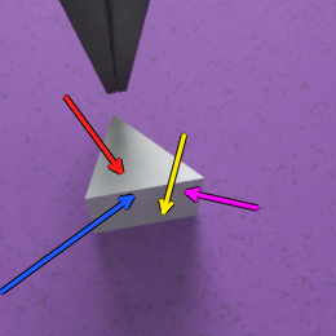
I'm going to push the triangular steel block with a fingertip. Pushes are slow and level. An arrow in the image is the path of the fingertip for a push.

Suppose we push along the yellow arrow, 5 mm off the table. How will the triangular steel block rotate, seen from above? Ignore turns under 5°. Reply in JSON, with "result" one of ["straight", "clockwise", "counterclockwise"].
{"result": "clockwise"}
